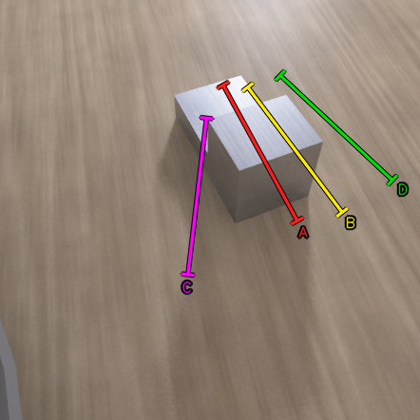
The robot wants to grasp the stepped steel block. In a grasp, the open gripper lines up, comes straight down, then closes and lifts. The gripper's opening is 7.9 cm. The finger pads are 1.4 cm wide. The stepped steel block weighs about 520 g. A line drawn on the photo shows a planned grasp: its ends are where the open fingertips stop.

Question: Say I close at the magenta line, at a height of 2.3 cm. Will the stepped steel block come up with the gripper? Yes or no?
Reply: No
